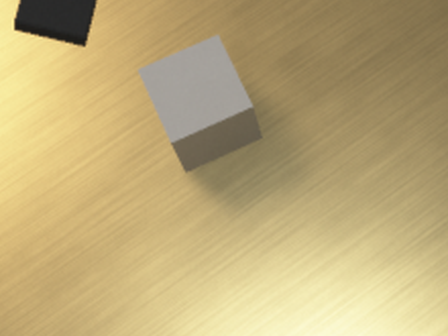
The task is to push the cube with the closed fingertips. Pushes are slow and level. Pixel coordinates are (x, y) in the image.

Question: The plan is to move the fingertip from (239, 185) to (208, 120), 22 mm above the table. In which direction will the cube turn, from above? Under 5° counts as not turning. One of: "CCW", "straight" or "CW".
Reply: straight
